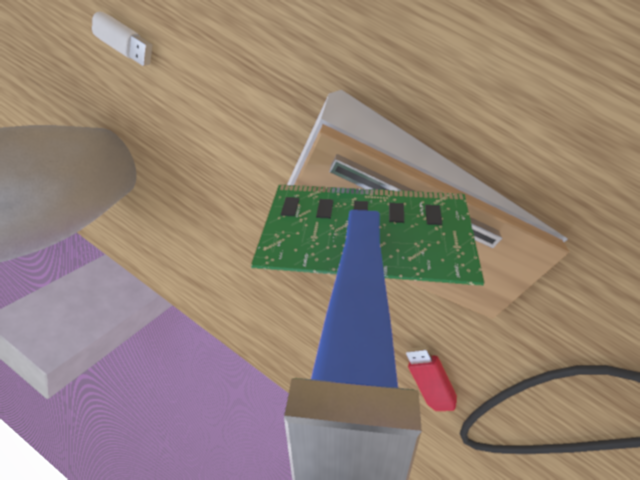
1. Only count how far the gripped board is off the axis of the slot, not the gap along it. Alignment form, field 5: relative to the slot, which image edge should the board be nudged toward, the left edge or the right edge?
Right edge

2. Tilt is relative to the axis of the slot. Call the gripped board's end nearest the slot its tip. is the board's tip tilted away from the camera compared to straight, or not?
no

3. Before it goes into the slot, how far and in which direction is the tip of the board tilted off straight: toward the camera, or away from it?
6° toward the camera

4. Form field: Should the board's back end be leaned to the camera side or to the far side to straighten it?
The back end should be leaned 6° to the camera side.

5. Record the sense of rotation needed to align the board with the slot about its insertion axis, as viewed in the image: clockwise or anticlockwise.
clockwise

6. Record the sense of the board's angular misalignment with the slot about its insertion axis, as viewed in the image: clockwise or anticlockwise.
anticlockwise

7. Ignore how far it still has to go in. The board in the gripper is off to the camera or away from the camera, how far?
To the camera, 11 mm.

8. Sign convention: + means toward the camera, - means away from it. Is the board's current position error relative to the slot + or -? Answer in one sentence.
The error is +.

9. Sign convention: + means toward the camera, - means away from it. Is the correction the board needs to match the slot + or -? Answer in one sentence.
The correction is -.
